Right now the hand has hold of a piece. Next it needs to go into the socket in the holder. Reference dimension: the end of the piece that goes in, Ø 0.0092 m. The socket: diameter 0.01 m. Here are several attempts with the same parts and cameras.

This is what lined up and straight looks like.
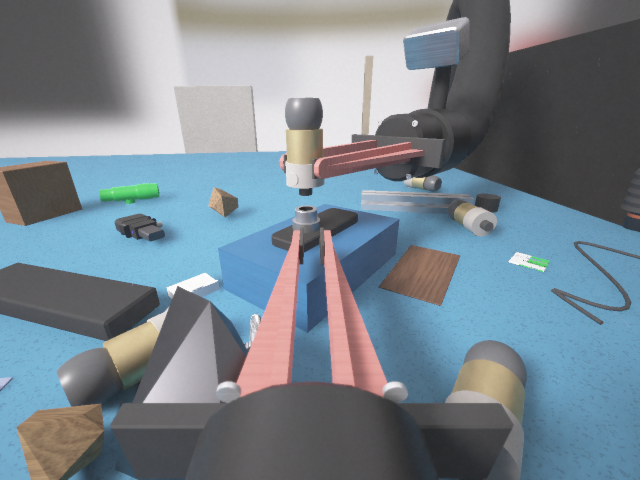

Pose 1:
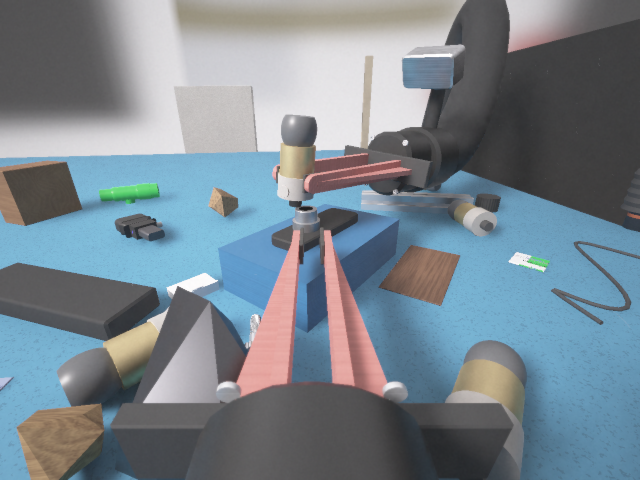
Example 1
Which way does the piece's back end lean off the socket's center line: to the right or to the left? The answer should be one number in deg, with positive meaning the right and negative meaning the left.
5
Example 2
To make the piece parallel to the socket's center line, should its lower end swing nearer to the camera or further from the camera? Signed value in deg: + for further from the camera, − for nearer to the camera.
-2
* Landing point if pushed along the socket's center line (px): [295, 206]

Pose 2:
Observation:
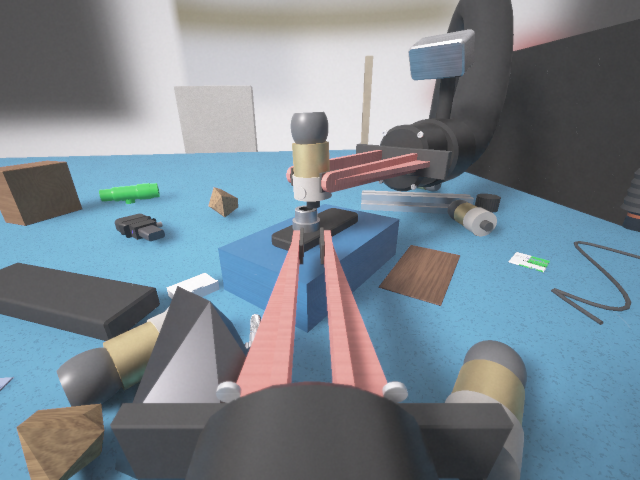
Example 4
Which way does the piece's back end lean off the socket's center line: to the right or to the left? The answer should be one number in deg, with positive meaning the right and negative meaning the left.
-2
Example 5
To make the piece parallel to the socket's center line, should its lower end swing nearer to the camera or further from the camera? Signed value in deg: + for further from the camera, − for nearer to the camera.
1
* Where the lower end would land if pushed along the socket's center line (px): [313, 209]

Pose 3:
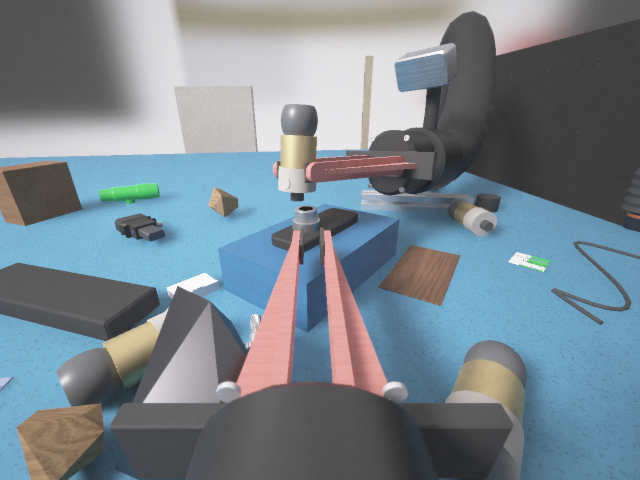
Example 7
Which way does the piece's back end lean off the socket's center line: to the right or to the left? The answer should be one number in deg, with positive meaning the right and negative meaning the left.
3
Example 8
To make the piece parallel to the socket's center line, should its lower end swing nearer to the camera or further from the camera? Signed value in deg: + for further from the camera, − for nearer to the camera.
5
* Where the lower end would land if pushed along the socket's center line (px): [297, 209]

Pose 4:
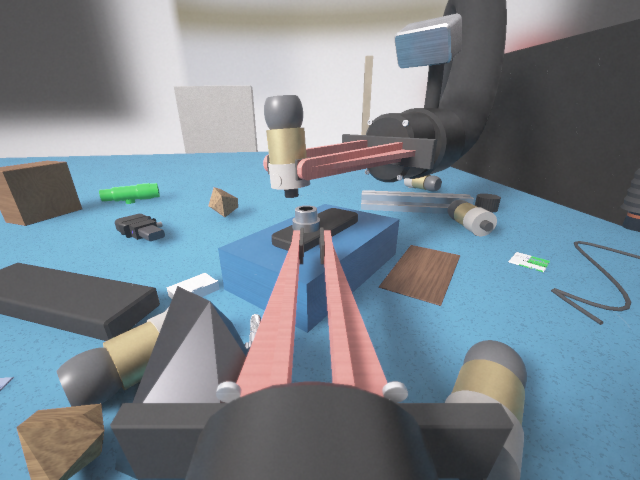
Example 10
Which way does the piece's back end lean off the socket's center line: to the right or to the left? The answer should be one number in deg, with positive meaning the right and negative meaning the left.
-3
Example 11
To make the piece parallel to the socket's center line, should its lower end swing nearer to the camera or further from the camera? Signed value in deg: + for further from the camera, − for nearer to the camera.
4
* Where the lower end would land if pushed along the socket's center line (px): [292, 212]
